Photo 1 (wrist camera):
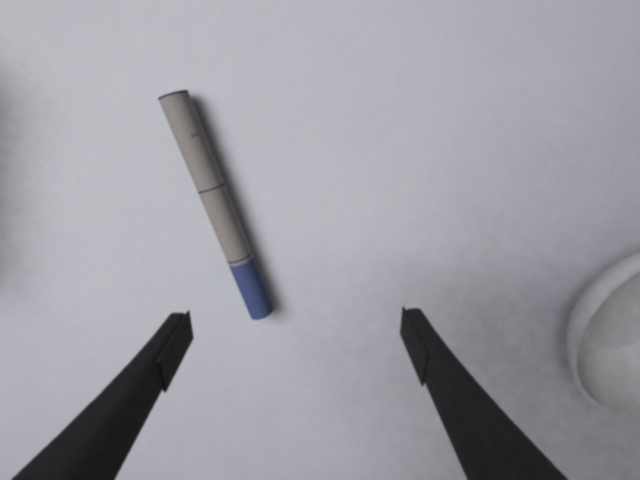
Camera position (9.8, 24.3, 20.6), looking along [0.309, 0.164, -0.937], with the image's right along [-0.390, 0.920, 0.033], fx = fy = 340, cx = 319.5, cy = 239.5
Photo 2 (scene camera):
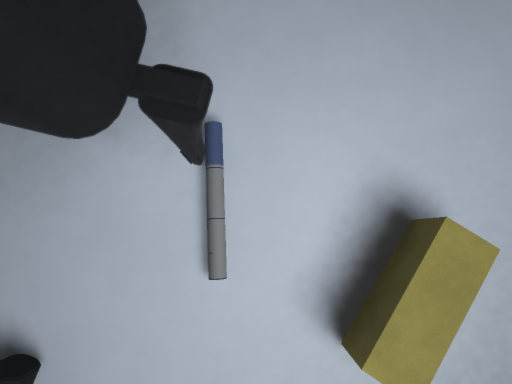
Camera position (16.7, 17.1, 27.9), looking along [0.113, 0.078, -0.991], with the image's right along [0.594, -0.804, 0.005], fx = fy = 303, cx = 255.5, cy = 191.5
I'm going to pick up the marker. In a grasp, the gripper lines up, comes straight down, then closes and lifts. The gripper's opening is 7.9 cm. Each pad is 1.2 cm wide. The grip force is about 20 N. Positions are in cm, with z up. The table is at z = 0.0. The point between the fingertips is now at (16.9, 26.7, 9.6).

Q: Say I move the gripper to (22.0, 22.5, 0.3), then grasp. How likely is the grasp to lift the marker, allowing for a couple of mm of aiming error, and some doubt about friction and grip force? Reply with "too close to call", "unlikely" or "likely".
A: likely

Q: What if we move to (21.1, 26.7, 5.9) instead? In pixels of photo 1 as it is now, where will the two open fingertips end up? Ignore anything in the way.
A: (192, 347) and (345, 344)

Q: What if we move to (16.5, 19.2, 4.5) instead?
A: (73, 207) and (240, 206)
